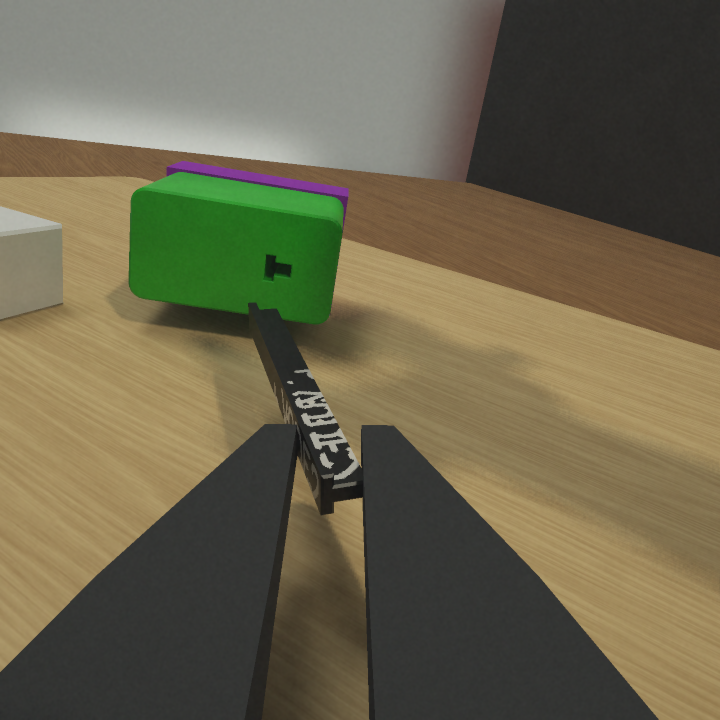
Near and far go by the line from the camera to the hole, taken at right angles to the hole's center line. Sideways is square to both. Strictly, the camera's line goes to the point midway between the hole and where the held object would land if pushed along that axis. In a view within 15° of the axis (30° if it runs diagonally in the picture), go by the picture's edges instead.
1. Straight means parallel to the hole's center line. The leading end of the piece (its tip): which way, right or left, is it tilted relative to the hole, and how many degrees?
Left, 16°
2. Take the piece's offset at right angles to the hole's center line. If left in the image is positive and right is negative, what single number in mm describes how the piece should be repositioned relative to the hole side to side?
+0.9 mm
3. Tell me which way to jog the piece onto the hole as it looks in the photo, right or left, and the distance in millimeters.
Left, 0.9 millimeters
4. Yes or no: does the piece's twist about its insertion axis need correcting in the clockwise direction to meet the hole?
Yes
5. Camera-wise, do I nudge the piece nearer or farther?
nearer
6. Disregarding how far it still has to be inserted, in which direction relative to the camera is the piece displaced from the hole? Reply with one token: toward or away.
away
